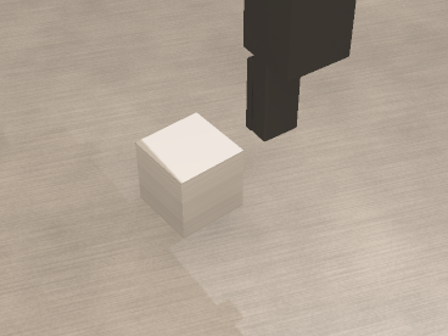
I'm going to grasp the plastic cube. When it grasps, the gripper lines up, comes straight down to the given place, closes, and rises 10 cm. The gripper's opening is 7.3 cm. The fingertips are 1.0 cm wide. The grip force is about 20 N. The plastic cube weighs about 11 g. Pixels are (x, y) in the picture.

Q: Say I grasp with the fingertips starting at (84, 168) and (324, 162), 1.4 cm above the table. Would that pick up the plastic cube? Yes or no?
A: Yes
